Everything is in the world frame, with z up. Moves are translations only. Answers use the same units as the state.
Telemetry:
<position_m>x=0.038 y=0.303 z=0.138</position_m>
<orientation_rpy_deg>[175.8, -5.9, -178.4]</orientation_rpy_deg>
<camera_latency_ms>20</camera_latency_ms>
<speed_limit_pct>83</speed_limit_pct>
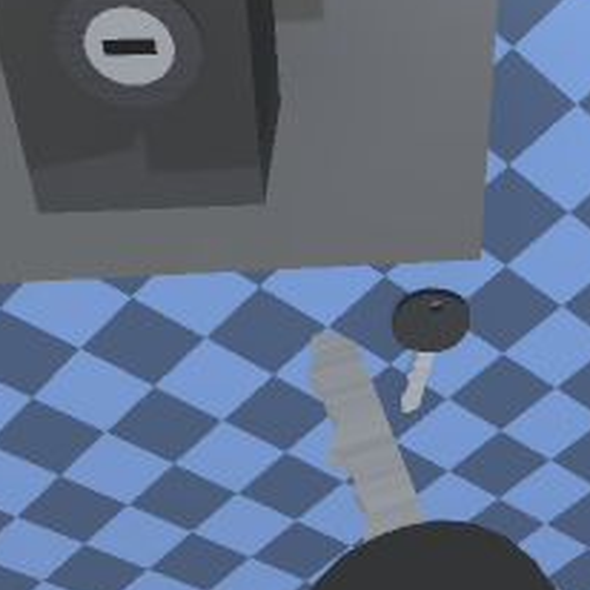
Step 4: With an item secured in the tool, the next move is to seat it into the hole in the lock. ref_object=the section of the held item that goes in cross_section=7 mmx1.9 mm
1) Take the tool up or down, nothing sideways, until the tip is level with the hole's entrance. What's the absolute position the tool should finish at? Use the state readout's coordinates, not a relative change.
x=0.038 y=0.303 z=0.097
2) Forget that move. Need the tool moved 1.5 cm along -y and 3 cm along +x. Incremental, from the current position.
x=0.030 y=-0.015 z=0.000
